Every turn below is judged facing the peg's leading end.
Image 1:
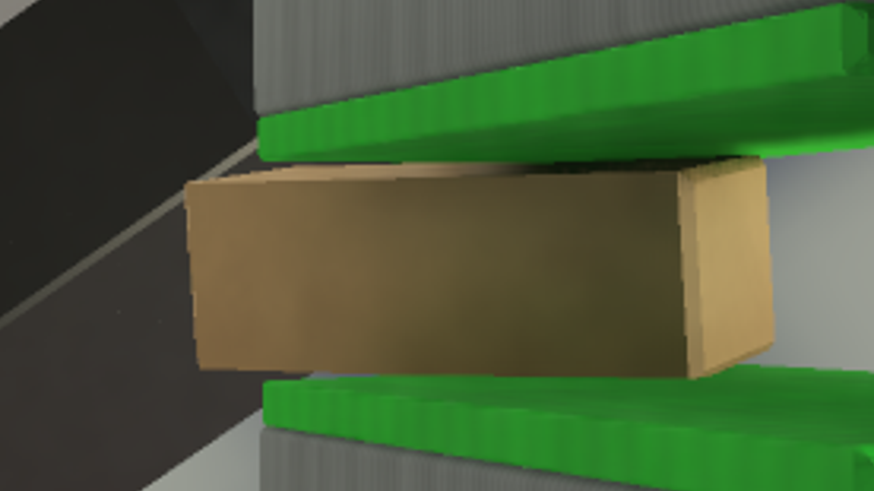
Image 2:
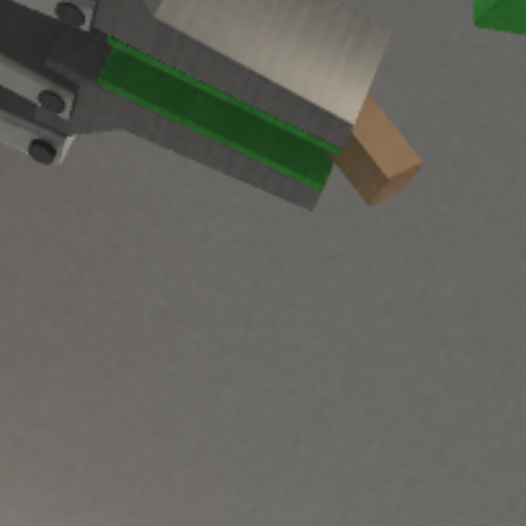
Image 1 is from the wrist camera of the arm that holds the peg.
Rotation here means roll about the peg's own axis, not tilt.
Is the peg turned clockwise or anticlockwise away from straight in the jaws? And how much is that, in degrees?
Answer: 6.9 degrees clockwise
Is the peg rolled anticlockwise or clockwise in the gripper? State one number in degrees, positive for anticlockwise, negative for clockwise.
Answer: -6.9
